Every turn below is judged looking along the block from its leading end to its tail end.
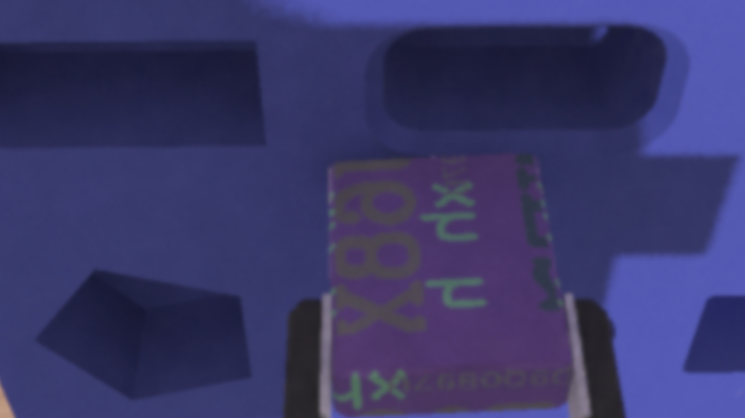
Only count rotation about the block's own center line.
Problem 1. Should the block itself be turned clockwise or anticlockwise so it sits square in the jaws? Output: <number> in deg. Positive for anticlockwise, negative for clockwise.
+2.1
